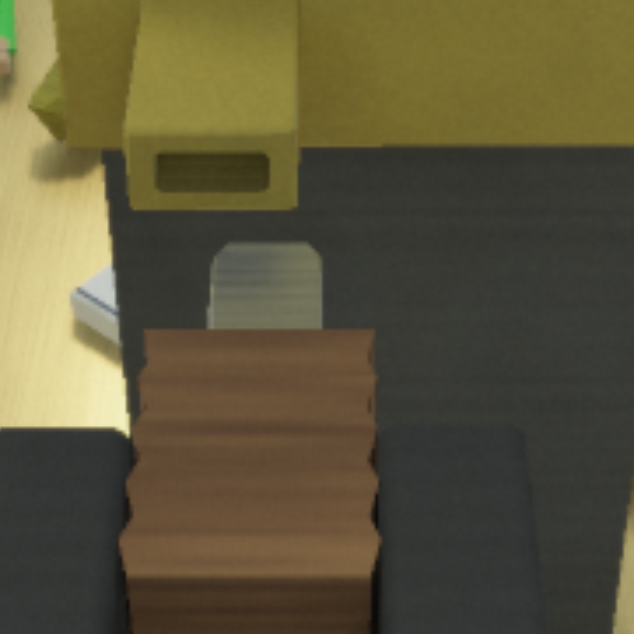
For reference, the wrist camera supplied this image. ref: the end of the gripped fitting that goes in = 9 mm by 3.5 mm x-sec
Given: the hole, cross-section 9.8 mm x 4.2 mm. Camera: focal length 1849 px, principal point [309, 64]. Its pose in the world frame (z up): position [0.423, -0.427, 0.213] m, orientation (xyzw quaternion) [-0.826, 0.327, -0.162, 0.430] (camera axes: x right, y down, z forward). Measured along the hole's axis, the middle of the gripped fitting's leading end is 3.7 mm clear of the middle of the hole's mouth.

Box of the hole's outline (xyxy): [151, 151, 270, 192]
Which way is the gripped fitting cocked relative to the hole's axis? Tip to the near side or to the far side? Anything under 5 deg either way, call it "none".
none
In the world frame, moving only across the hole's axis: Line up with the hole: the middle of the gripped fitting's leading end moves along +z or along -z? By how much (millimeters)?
+z, 6.0 mm
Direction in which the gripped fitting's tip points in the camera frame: [0.01, -0.58, 0.81]
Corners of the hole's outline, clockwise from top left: [151, 152], [269, 151], [270, 191], [154, 192]
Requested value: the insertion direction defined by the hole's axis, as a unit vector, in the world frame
[0.68, 0.73, 0.00]
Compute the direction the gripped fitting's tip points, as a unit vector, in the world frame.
[0.69, 0.73, 0.00]
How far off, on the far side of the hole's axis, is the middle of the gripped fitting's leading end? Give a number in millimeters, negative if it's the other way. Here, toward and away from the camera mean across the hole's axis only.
5.6
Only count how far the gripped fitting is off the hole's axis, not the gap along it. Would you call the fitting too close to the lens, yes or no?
No
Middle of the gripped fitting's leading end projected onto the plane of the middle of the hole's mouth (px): [269, 227]
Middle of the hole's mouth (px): [211, 172]
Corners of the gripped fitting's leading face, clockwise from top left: [225, 243], [310, 243], [310, 267], [227, 267]
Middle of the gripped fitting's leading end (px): [268, 255]
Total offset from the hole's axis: 7.6 mm
